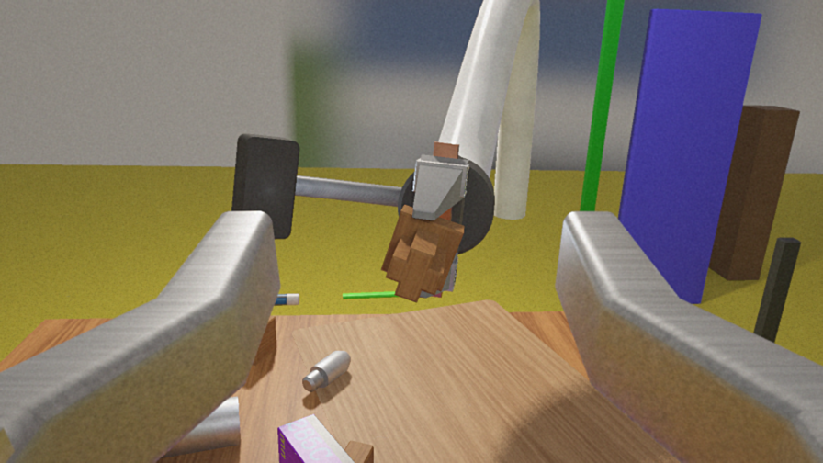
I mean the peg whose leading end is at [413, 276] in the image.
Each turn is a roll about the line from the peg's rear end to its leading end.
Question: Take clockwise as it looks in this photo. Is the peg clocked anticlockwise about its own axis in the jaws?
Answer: No
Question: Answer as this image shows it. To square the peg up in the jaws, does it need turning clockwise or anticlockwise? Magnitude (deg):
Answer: 13° anticlockwise
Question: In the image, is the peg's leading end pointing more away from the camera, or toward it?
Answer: Toward
